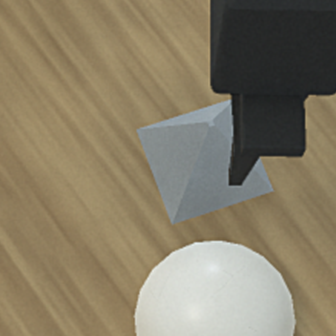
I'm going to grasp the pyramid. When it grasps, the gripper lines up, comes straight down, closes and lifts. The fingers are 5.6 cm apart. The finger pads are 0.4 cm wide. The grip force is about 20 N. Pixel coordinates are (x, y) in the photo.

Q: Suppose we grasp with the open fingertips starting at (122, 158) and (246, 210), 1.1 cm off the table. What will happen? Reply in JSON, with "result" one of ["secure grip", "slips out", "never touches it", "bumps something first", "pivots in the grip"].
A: {"result": "slips out"}
